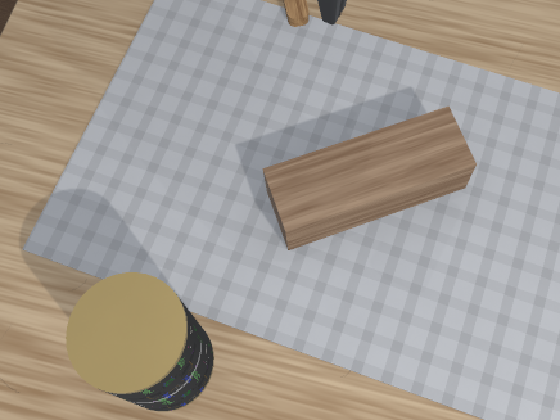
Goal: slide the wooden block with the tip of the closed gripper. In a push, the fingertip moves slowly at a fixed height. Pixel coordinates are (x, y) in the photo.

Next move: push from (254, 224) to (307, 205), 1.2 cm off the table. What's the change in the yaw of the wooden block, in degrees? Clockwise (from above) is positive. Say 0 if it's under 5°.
0

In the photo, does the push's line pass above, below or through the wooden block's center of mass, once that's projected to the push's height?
Through it

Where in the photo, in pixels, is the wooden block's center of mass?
(368, 178)

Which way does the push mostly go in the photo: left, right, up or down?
right
